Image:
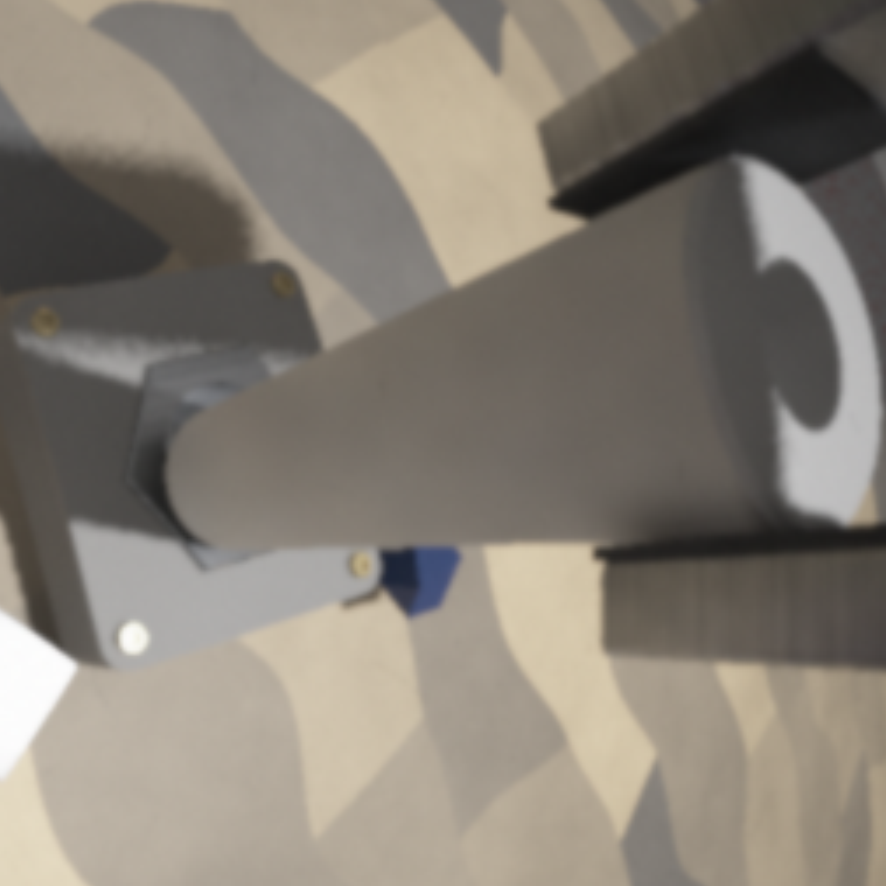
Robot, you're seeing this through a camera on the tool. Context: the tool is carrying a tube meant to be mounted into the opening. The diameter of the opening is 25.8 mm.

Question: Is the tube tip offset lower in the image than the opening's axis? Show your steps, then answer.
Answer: Tip at (235, 477), opening at (231, 454)
Gap along the axis ≈ 6.0 mm
Pushed straight in, it lands at (217, 481)
Its miss has a component of 22.7 px toward the bottom of the picture
Scale that way ≈ 5.78 px/mm
Offset = 22.7 / 5.78 = 3.9 mm
Answer: yes
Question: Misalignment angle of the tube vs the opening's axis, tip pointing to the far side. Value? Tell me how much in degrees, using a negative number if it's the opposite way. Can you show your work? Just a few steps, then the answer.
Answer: Tip at (235, 477)
50 mm back along its center line: (384, 440)
If it were straight, that would be at (435, 422)
The difference has a component of 50.4 px to the near side
At about 5.77 px/mm, that's 50.4 / 5.77 = 8.7 mm
Its tail end leans asin(8.7 / 50) = 10° that way, so its tip points to the far side
Answer: +10
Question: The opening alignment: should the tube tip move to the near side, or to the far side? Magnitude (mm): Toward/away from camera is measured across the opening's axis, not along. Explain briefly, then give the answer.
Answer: Tip at (235, 477), opening at (231, 454)
Gap along the axis ≈ 6.0 mm
Pushed straight in, it lands at (217, 481)
Its miss has a component of 21.1 px to the near side
Scale that way ≈ 4.76 px/mm
Offset = 21.1 / 4.76 = 4.4 mm
Answer: far side, 4.4 mm
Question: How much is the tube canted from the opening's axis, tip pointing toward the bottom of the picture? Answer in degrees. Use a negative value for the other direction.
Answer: 0
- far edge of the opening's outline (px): (286, 438)
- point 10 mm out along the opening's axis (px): (261, 444)
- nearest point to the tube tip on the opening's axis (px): (248, 448)
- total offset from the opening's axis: 5.9 mm
